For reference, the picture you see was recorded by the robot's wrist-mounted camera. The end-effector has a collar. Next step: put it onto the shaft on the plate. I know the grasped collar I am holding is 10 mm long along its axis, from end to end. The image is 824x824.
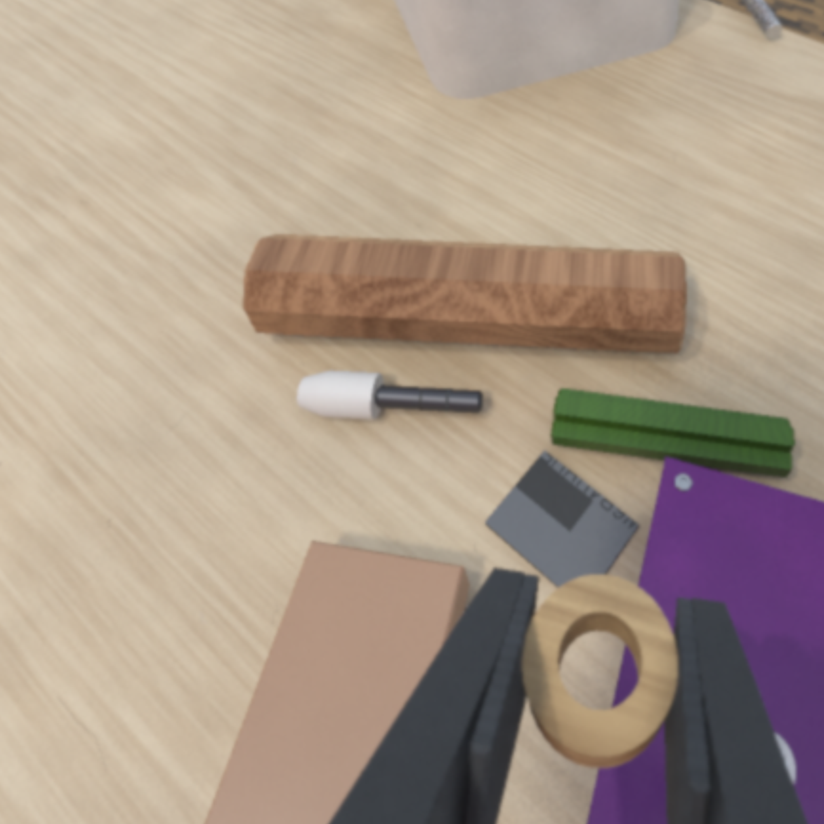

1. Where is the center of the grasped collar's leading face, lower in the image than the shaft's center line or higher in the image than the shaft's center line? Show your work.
Leading end at [598, 676], shaft at [767, 763]
Gap along the axis ≈ 3.0 mm
Pushed straight on, it lands at [598, 681]
Its miss has a component of 82.2 px up in the image
Scale that way ≈ 9.25 px/mm
Offset = 82.2 / 9.25 = 8.9 mm
Answer: higher
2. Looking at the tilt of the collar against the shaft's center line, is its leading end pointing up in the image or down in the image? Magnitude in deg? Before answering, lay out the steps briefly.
Leading end at [598, 676]
10 mm back along its center line: [600, 658]
If it were straight, that would be at [600, 658]
The difference has a component of 0.1 px up in the image
At about 9.34 px/mm, that's 0.1 / 9.34 = 0.0 mm
Its rear end leans asin(0.0 / 10) = 0° that way
Answer: 0 deg
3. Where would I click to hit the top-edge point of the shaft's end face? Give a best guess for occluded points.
[763, 738]
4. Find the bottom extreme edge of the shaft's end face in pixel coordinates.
[770, 789]
